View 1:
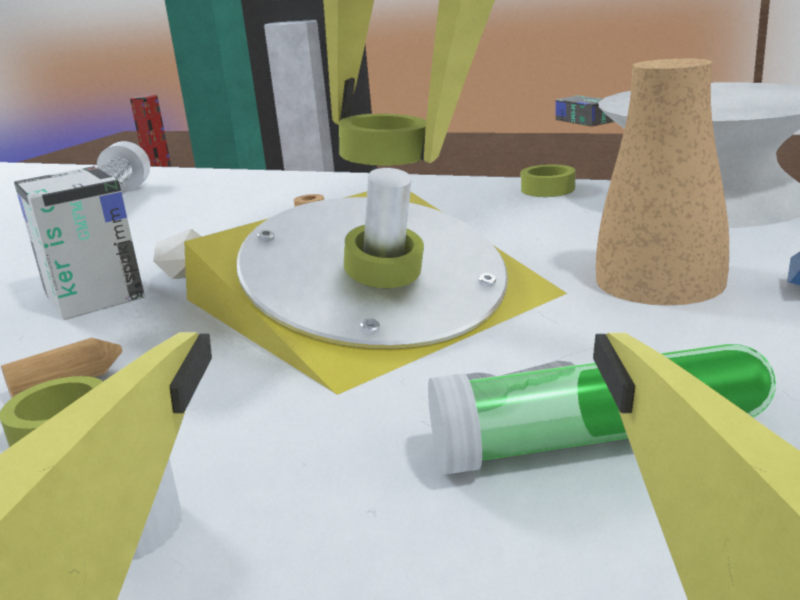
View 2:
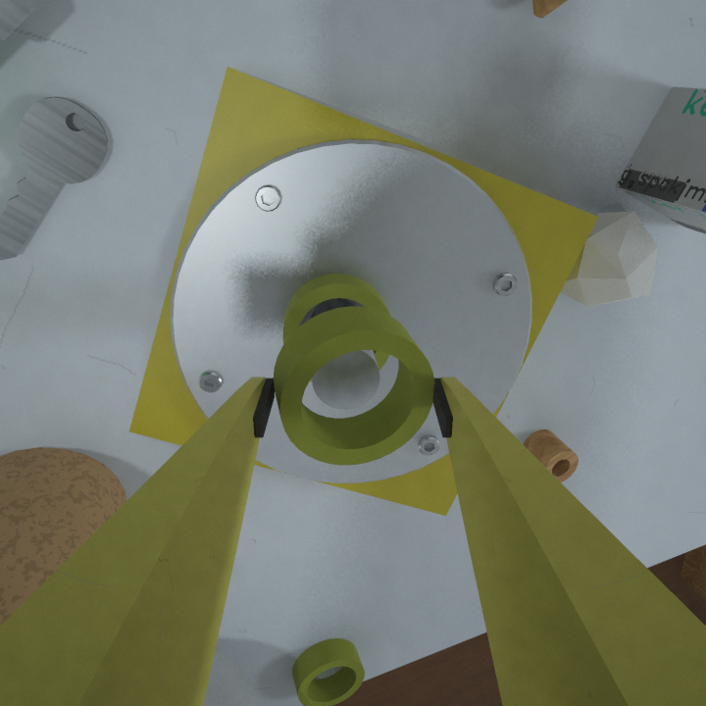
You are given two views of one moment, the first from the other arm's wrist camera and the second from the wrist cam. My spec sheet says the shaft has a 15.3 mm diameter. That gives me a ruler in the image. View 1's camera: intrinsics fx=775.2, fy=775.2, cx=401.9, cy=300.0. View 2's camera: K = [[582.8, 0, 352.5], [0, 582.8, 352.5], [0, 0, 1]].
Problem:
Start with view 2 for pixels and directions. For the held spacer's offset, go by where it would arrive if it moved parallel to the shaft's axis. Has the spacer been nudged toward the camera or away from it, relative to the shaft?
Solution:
Toward it
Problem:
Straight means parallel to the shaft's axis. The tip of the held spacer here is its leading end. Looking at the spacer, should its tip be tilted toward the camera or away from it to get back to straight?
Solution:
away
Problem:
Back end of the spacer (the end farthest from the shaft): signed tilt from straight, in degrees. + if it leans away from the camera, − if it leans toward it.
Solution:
8°
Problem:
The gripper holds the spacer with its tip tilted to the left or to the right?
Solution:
The tip is tilted to the left.
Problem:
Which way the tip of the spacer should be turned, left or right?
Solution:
It should be turned to the right.
